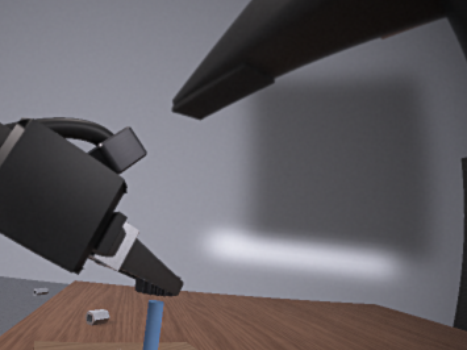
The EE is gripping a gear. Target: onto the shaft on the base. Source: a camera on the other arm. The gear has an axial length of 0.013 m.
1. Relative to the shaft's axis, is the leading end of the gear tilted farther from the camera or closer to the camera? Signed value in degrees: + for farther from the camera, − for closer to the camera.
0

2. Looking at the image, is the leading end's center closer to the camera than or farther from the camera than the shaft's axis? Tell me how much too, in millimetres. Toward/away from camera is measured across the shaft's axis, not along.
Hard to tell from this view: somewhere between 16 mm closer and 6 mm farther. I'd look again from closer, or from another side.

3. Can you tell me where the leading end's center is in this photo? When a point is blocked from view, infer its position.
[156, 292]

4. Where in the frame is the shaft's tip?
[156, 301]

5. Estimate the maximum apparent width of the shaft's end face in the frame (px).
15 px

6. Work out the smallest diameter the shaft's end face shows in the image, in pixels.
3 px

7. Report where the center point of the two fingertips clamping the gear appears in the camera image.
[166, 285]

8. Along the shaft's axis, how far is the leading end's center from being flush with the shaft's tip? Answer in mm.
7 mm

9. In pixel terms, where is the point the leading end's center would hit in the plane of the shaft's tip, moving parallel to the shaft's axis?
[155, 301]
